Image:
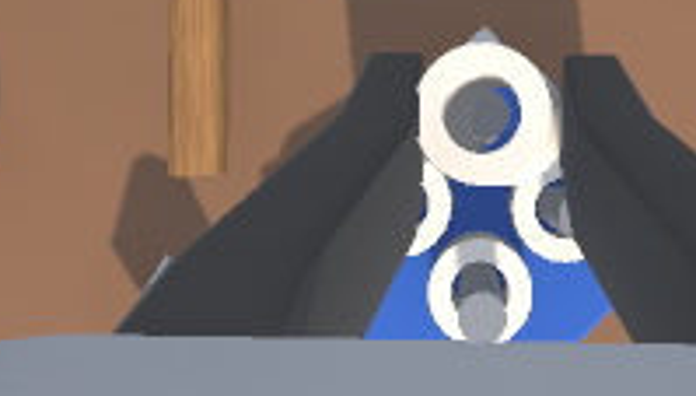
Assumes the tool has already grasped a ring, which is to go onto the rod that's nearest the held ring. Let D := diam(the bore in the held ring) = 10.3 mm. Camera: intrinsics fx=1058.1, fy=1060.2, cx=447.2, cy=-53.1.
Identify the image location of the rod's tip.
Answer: x=486, y=114

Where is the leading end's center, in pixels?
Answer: x=505, y=122

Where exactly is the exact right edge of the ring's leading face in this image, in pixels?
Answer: x=566, y=121

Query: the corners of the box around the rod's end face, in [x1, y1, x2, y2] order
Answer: [462, 90, 509, 138]

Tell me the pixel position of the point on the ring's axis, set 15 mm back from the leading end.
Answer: x=489, y=115

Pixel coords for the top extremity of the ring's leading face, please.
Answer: x=505, y=60

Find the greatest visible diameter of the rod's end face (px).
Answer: 48

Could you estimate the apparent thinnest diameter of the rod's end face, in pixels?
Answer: 47

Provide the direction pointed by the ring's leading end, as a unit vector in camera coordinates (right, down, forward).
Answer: [0.20, 0.21, 0.96]

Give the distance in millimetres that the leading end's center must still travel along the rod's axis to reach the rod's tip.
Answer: Unclear from nearly end-on: roughly 0 to 15 mm. A look from the side would help.

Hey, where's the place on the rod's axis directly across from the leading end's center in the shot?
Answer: x=486, y=113

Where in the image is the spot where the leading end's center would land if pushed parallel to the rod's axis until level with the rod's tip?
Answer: x=505, y=122

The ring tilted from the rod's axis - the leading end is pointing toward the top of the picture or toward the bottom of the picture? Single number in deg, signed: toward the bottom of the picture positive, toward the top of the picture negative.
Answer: +0.8

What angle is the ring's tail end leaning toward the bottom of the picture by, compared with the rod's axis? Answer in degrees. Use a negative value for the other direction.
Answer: -0.8

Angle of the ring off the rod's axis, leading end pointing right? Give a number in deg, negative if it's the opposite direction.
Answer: +10.4

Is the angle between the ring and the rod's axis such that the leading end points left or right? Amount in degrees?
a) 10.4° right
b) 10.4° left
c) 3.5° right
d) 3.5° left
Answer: a

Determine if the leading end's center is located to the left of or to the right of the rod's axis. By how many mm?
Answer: 2.9 mm right

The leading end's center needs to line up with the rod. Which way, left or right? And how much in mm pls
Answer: 2.9 mm left

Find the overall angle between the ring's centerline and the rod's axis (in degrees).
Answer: 10.5
